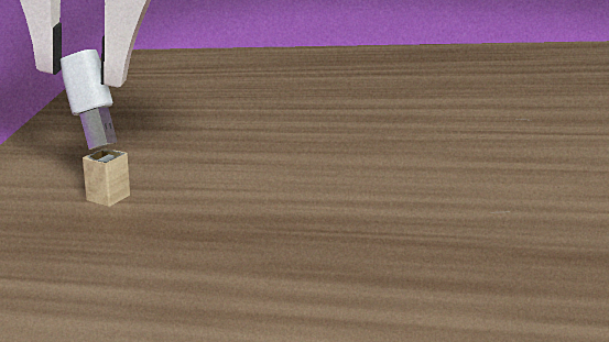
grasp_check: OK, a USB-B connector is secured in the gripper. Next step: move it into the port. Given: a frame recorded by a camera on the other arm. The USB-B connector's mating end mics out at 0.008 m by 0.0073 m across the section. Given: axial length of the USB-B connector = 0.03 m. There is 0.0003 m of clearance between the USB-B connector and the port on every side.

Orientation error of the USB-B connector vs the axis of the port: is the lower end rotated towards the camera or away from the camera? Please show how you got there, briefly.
If it were straight, the USB-B connector would be seen about 71° from end-on
It's seen about 93° from end-on
Its rear end leans 93 - 71 = 22° away from the camera, so its lower end points towards the camera
=> Towards

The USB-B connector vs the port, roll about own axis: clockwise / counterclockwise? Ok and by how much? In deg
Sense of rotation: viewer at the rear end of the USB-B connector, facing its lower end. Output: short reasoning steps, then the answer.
Across its lower end, its midline runs from (92, 149) to (112, 143)
Matched to the port, that would run from (94, 148) to (110, 143)
So it's rolled about 19° counterclockwise
=> Counterclockwise, 19°

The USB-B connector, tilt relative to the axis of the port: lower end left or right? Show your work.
Lower end at (102, 146)
30 mm back along its center line: (78, 56)
If it were straight, that would be at (95, 53)
The difference has a component of 17.1 px left
At about 3.19 px/mm, that's 17.1 / 3.19 = 5.4 mm
Its rear end leans asin(5.4 / 30) = 10° that way, so its lower end points right
=> Right

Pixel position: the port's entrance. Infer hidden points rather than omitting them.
(104, 155)

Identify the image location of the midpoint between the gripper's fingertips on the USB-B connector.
(80, 76)

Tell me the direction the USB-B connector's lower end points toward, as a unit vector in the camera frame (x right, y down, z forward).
[0.26, 0.97, -0.03]

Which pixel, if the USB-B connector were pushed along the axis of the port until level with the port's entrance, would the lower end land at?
(103, 156)
